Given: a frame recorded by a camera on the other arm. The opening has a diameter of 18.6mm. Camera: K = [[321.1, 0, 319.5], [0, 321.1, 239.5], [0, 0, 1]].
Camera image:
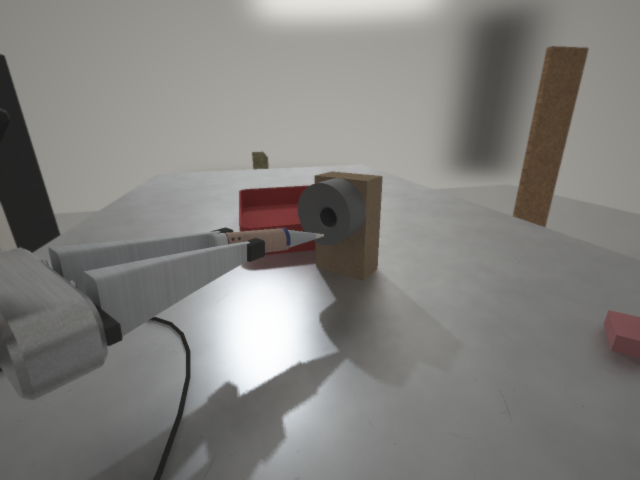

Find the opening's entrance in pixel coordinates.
(327, 217)

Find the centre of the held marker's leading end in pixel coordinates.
(323, 235)

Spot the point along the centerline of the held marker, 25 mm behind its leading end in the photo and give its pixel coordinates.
(298, 237)

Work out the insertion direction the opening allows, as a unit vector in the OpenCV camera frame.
[0.58, -0.29, 0.76]

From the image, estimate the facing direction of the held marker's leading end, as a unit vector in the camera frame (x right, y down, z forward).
[0.84, -0.09, 0.54]

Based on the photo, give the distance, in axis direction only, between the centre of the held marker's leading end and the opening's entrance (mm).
19

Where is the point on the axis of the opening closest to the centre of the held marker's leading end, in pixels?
(315, 222)

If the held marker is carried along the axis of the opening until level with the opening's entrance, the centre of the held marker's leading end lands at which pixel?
(335, 229)

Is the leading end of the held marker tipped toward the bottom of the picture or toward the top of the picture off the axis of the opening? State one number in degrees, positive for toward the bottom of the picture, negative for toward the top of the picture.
16

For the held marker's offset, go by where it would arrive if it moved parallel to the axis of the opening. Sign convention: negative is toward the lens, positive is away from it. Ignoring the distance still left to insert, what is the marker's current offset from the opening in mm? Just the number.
-3

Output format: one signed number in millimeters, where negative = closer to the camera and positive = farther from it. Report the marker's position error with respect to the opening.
-3

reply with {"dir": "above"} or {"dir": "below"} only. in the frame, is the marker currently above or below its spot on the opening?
{"dir": "below"}

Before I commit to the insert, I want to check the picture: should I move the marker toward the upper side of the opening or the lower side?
Move it toward the upper side in the picture.

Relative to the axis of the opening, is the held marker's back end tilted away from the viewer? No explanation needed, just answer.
Yes

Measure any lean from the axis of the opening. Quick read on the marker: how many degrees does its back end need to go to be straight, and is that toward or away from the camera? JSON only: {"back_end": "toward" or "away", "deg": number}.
{"back_end": "toward", "deg": 16}
